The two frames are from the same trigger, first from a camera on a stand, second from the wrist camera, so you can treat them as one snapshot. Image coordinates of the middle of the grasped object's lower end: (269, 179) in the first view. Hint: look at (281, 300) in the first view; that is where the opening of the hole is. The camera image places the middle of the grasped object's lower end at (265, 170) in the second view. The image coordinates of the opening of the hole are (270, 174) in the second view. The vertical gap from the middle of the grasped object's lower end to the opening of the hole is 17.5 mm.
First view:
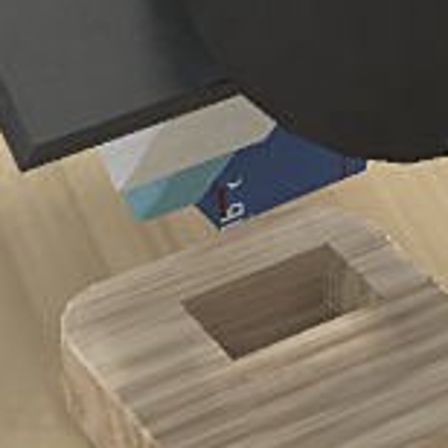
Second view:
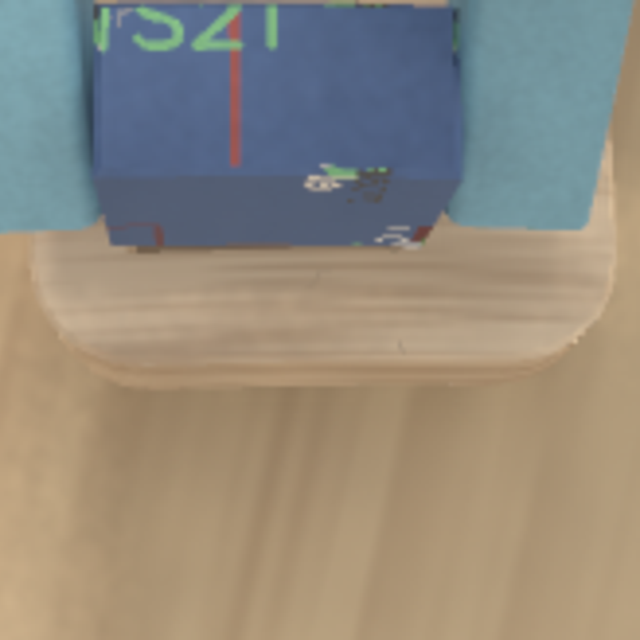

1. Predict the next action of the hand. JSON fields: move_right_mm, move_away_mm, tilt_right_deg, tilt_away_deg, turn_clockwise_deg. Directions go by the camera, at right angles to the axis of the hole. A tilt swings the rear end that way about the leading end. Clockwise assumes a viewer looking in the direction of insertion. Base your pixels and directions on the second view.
{"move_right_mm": 0.3, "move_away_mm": 5.0, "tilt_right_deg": -2, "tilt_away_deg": 2, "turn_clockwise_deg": -1}
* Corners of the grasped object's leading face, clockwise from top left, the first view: (178, 187), (315, 131), (361, 172), (220, 230)
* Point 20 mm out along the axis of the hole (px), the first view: (289, 185)
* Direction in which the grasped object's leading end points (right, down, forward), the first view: [0.12, 0.72, 0.68]
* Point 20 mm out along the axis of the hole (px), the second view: (269, 98)
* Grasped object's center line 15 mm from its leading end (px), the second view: (274, 113)
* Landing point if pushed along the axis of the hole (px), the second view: (267, 229)
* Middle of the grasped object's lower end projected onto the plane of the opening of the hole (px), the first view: (263, 278)
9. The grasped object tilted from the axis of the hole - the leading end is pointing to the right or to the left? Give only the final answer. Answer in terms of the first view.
Right
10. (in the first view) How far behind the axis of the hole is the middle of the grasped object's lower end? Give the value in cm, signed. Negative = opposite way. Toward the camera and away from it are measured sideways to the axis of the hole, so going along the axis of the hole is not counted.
0.43
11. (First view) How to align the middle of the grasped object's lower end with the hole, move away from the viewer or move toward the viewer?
Toward
